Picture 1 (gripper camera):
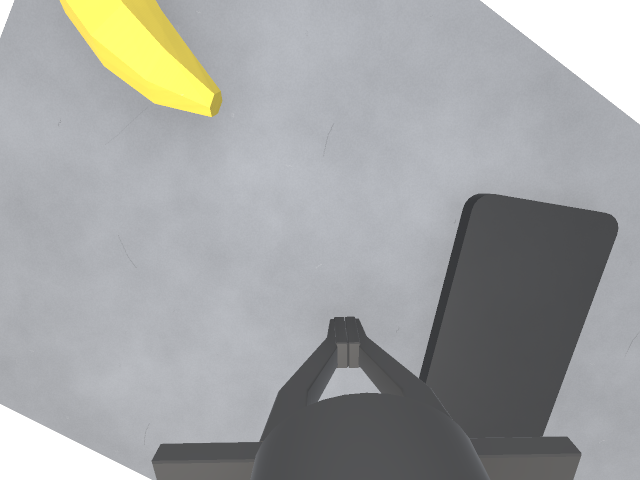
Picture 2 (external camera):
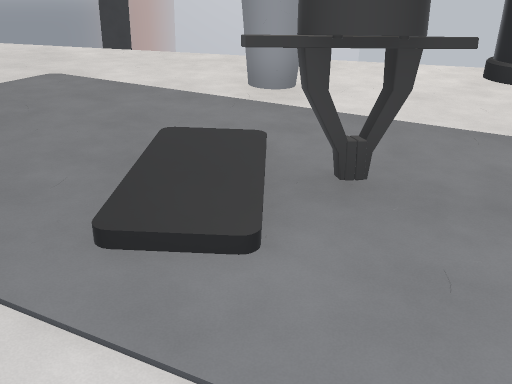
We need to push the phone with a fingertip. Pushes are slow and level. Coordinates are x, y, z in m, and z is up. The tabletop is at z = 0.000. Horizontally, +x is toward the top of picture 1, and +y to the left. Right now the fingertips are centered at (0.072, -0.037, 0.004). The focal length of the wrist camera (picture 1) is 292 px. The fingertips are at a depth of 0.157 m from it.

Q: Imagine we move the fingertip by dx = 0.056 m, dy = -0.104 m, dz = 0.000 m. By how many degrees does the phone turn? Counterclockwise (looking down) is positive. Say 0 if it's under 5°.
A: -30

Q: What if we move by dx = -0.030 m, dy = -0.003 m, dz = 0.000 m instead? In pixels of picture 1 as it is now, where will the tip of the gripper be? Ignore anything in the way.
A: (349, 377)
